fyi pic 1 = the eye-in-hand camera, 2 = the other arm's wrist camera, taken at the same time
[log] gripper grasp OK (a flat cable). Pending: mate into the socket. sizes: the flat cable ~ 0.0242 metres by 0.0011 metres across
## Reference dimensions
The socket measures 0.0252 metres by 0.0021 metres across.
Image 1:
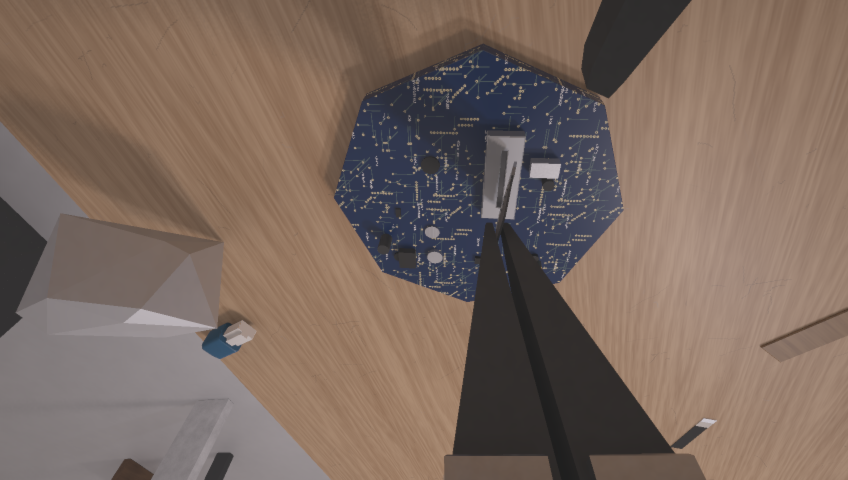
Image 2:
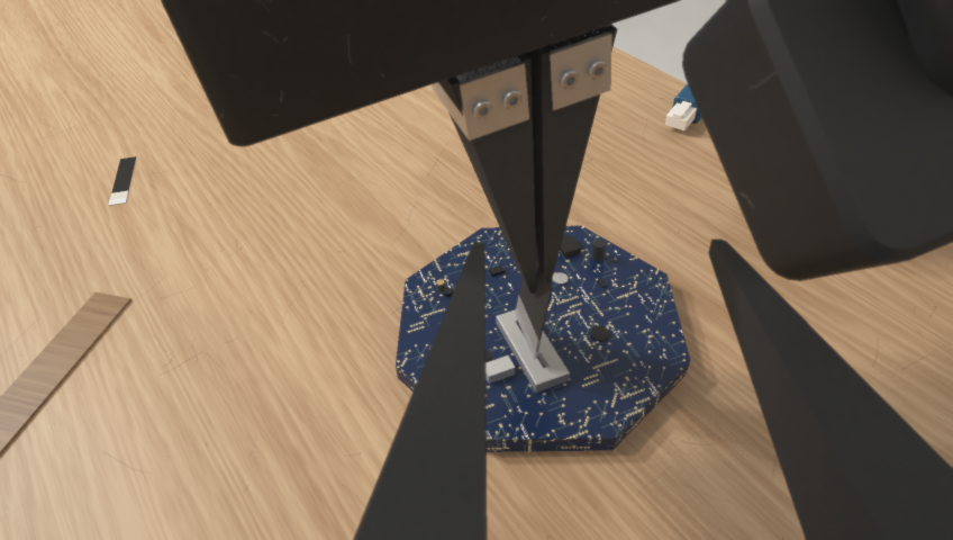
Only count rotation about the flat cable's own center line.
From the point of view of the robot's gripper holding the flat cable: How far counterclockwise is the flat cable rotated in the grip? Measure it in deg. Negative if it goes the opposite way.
-8
